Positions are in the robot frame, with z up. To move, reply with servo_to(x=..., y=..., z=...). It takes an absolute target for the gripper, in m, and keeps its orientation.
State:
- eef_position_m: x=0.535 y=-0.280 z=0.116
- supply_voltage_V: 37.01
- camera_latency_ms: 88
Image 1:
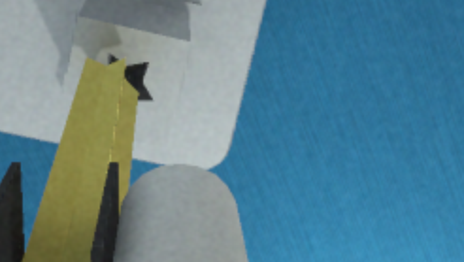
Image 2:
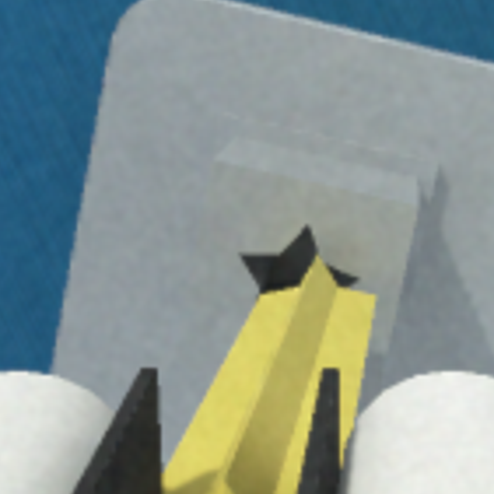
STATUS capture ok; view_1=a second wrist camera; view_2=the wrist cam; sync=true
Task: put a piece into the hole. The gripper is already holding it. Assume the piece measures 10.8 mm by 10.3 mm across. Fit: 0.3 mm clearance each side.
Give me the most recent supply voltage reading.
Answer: 37.01 V
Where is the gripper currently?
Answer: x=0.535 y=-0.280 z=0.116
